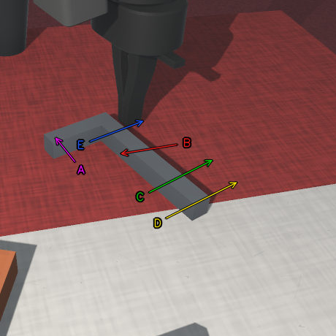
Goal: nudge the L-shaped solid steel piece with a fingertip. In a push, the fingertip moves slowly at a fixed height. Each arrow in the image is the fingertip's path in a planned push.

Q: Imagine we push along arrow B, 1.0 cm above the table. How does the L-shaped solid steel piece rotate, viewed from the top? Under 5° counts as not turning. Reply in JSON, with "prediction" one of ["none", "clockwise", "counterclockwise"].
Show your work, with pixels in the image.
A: The push goes from (176, 144) to (121, 153).
In the image, it goes mostly left.
The center of mass is at (125, 154).
The push's line passes through the center of mass.
Pushing left, through the center of mass, slides it with almost no turn.
Answer: {"prediction": "none"}
